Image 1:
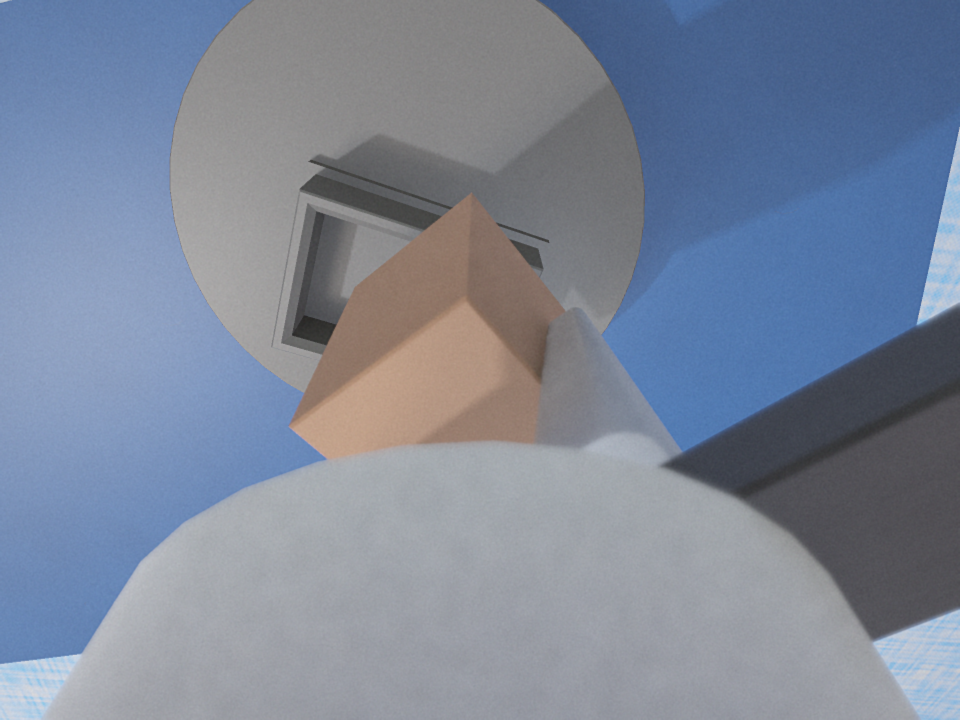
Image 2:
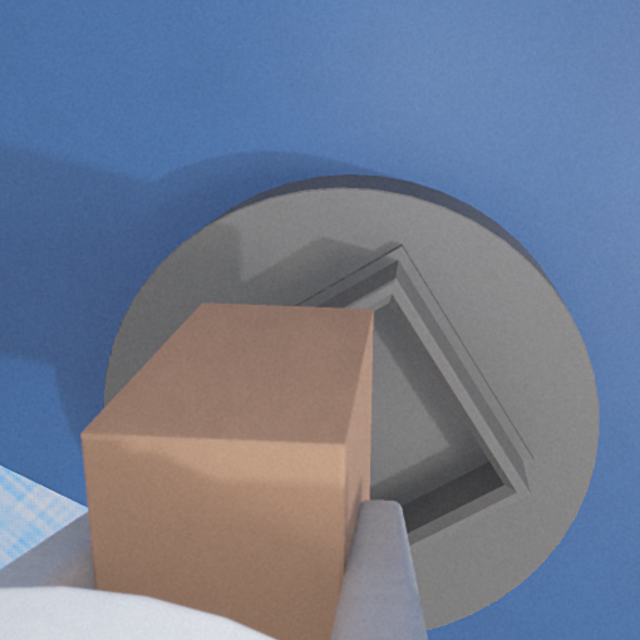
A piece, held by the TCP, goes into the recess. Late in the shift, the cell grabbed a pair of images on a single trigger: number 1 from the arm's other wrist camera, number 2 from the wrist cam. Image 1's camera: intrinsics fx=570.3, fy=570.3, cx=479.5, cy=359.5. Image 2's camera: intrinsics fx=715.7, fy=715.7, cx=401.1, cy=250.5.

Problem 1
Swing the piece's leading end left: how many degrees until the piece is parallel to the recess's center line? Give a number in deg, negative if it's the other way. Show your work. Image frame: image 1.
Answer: Leading end at [483, 322]
30 mm back along its center line: [484, 411]
If it were straight, that would be at [484, 411]
The difference has a component of 0.0 px left
At about 6.52 px/mm, that's 0.0 / 6.52 = 0.0 mm
Its tail end leans asin(0.0 / 30) = 0° that way
Answer: 0

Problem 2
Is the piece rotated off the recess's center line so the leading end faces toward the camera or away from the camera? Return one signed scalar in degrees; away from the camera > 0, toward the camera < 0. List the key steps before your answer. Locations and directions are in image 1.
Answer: Leading end at [483, 322]
30 mm back along its center line: [484, 411]
If it were straight, that would be at [484, 411]
The difference has a component of 0.0 px toward the camera
At about 5.39 px/mm, that's 0.0 / 5.39 = 0.0 mm
Its tail end leans asin(0.0 / 30) = 0° that way
Answer: 0

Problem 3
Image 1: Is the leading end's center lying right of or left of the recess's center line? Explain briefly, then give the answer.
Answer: Leading end at [483, 322], recess at [401, 310]
Gap along the axis ≈ 11.6 mm
Pushed straight in, it lands at [482, 298]
Its miss has a component of 78.6 px right
Scale that way ≈ 4.63 px/mm
Offset = 78.6 / 4.63 = 17.0 mm
Answer: Right

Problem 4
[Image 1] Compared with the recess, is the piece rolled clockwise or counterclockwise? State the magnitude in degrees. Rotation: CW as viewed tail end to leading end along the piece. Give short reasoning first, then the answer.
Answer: Across its leading end, its midline runs from [430, 360] to [540, 281]
Matched to the recess, that would run from [461, 378] to [507, 259]
So it's rolled about 33° clockwise
Answer: Clockwise, 33 deg

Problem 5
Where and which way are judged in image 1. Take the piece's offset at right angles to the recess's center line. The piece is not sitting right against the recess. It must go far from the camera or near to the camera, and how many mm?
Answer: Far from the camera, by 5.6 mm.

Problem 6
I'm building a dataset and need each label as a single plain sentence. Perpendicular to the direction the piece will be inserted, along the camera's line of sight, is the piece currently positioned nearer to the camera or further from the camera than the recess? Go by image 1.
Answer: It is positioned nearer to the camera.

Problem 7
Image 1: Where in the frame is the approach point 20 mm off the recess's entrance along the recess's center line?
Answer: [389, 356]

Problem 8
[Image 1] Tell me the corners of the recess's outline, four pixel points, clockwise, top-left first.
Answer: [314, 213], [520, 280], [475, 392], [289, 339]

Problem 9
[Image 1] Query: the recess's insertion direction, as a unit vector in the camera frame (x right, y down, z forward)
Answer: [0.00, -0.51, 0.86]

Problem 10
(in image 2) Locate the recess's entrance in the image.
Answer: [381, 436]

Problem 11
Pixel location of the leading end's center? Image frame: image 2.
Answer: [289, 420]

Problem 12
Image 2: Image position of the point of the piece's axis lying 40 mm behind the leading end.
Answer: [228, 580]

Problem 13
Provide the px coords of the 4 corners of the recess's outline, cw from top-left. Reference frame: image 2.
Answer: [253, 381], [388, 305], [505, 489], [374, 554]

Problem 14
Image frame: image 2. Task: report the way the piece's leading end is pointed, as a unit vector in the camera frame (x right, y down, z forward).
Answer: [0.03, -0.25, 0.97]

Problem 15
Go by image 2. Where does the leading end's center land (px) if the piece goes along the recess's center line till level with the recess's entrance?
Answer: [300, 391]
